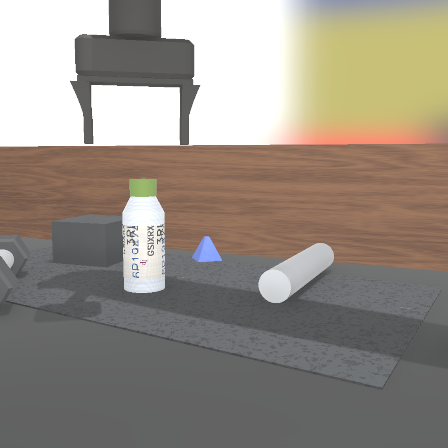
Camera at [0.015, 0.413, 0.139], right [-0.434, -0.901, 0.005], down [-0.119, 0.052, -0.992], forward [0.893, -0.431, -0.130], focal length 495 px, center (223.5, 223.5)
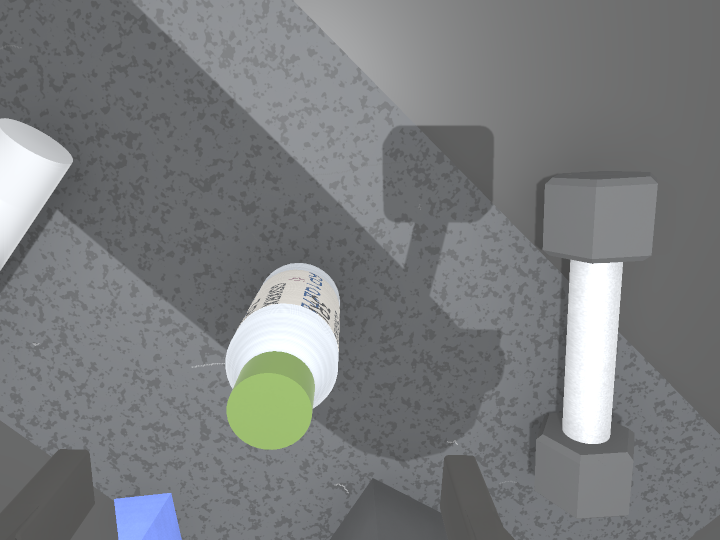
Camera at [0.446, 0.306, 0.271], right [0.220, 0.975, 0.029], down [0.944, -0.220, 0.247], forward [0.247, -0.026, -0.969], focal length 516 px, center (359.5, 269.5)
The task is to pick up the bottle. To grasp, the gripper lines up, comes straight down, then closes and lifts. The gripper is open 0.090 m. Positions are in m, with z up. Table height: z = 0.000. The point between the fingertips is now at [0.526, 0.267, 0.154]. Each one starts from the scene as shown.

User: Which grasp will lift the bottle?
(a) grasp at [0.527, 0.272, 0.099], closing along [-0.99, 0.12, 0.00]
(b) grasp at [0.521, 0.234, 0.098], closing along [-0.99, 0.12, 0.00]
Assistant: (a)

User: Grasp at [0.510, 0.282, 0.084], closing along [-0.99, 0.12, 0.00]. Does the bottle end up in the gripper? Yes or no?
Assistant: No

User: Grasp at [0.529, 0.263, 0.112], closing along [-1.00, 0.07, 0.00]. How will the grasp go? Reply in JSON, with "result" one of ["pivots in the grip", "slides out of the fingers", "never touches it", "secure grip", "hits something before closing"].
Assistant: {"result": "secure grip"}

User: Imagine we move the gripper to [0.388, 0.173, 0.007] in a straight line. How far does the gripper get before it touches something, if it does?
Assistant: All the way

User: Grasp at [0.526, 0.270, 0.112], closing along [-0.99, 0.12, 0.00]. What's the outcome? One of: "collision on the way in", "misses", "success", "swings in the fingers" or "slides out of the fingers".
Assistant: success

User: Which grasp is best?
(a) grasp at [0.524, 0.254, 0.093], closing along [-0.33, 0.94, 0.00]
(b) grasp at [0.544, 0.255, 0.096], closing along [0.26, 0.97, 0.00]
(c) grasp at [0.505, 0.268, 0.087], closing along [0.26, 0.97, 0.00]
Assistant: (a)

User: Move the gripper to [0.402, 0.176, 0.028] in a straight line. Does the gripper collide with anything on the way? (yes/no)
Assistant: no
